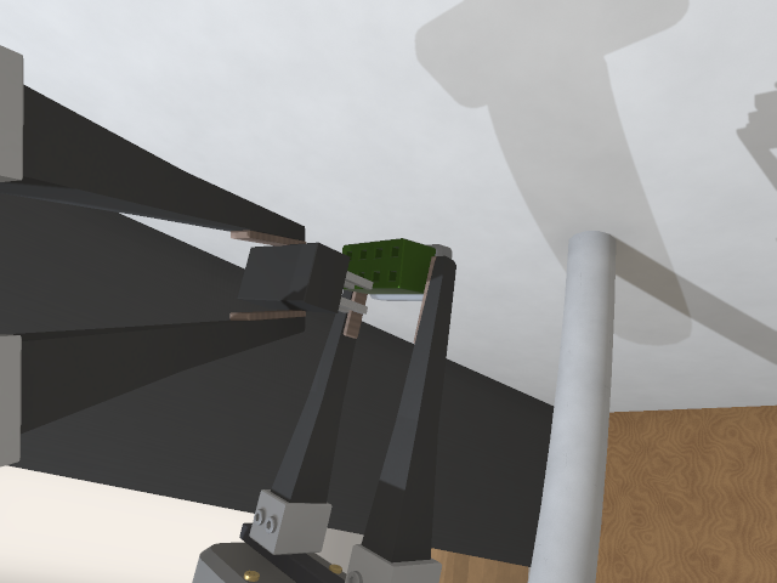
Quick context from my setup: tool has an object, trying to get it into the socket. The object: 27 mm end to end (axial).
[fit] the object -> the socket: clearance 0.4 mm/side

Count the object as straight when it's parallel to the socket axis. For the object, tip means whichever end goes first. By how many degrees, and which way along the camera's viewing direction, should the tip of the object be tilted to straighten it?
4° toward the camera
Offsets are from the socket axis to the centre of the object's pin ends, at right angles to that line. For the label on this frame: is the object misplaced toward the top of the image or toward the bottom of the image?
Bottom
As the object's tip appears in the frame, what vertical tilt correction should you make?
Tip tilted up
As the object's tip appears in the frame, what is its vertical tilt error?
Tip tilted down
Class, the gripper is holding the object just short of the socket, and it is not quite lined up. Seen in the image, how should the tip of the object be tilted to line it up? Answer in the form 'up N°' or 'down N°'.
up 9°
